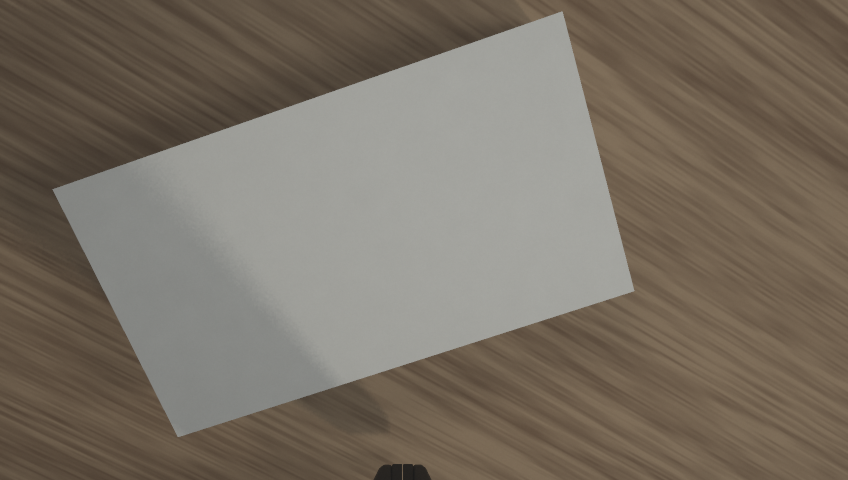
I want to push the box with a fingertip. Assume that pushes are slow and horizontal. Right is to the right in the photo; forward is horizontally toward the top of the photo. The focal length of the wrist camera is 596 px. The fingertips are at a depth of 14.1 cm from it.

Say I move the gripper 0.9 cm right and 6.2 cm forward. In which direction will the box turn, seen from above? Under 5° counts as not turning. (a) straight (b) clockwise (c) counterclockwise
c
